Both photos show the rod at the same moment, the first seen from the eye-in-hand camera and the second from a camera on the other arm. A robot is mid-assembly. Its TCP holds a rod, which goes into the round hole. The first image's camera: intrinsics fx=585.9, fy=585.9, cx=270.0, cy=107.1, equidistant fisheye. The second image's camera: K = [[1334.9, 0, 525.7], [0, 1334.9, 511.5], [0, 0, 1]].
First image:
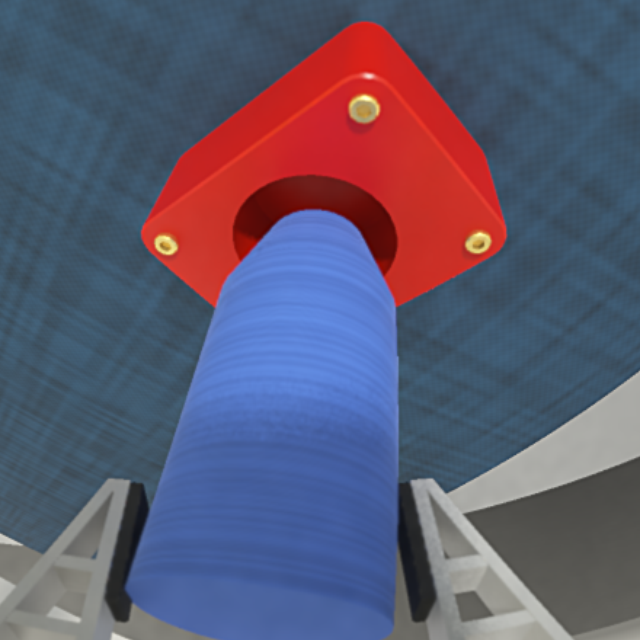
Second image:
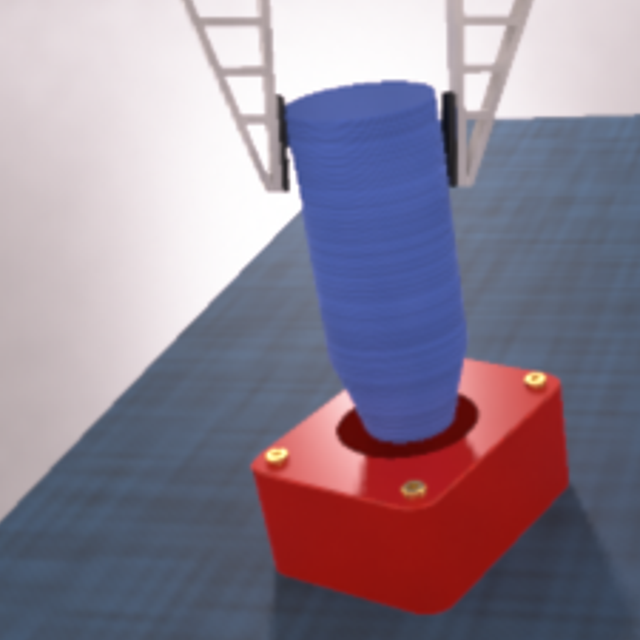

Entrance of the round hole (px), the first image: (314, 243)
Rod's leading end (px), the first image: (315, 250)
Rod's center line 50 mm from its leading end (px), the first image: (277, 501)
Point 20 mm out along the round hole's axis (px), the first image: (301, 325)
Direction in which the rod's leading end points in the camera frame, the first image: [0.14, -0.42, 0.90]
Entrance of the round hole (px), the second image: (407, 421)
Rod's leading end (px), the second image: (410, 421)
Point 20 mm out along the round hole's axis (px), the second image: (393, 334)
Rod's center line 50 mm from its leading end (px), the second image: (373, 185)
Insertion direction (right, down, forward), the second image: [0.09, 0.84, 0.54]
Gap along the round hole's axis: 0.5 mm
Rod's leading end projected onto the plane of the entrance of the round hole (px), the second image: (410, 423)
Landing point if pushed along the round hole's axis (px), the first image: (315, 248)
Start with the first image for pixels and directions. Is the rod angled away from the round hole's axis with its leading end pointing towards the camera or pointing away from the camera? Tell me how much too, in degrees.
Away, 2 deg
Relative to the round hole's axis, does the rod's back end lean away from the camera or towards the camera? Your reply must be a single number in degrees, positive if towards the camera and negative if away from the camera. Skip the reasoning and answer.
+2
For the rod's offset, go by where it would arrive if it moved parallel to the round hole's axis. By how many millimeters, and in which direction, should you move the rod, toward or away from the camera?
1.1 mm toward the camera
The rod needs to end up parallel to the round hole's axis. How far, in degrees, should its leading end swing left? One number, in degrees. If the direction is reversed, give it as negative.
0
